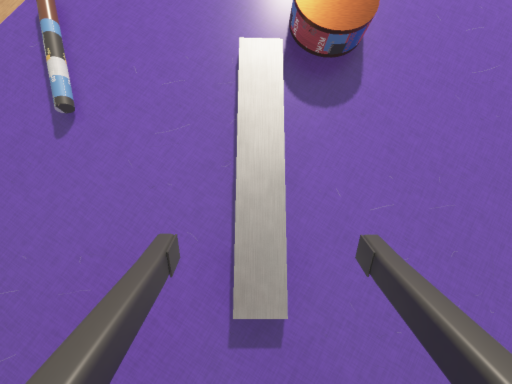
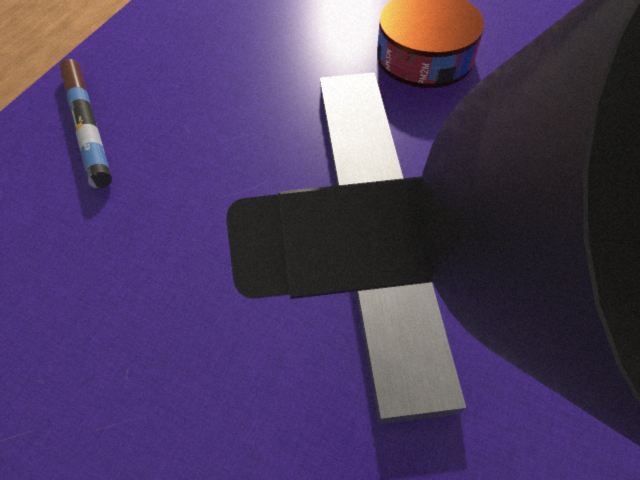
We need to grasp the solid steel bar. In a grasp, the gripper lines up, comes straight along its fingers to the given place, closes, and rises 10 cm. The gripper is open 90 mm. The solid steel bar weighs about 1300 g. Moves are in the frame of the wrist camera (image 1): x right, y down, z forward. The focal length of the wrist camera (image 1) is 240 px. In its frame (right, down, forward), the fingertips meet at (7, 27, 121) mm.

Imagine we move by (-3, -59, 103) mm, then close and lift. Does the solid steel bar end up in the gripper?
Yes

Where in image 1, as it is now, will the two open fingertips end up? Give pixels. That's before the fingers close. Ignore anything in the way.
(211, 157) and (307, 158)
